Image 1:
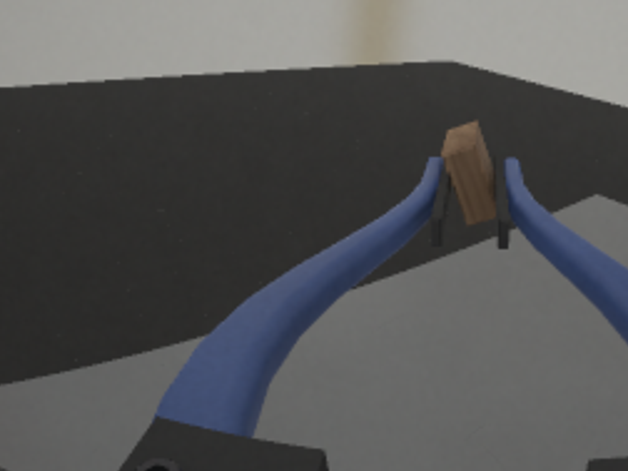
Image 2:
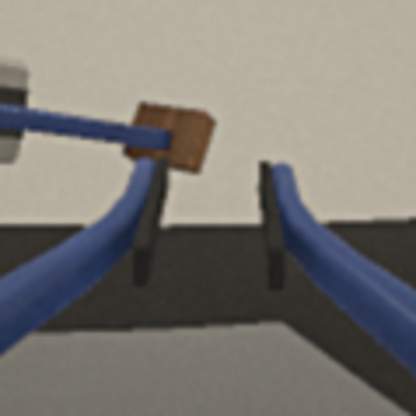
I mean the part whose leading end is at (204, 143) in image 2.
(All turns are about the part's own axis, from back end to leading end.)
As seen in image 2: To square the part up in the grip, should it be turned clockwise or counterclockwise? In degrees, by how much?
counterclockwise, 20°
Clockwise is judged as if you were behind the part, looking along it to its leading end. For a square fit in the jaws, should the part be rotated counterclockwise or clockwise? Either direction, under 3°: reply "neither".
clockwise
